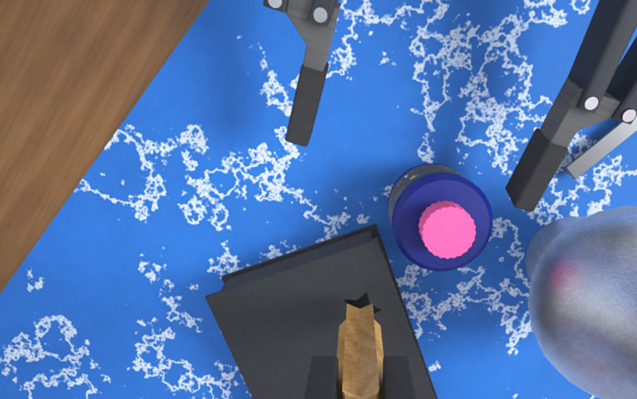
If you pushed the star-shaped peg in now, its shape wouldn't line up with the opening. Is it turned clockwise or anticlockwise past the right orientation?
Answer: It's turned clockwise past it.

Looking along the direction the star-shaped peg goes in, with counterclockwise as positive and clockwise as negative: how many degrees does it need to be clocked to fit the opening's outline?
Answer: 19°

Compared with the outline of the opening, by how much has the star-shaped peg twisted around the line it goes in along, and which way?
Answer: Clockwise, 19°.

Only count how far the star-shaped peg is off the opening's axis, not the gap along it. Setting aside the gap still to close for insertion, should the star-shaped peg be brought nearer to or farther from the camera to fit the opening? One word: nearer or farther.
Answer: farther
